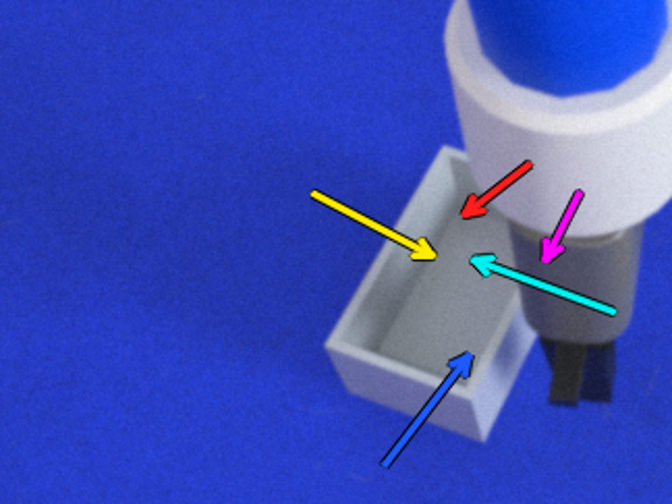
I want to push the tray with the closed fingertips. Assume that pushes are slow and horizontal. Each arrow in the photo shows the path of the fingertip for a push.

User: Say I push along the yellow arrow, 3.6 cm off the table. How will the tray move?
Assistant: It slides along with almost no turn.
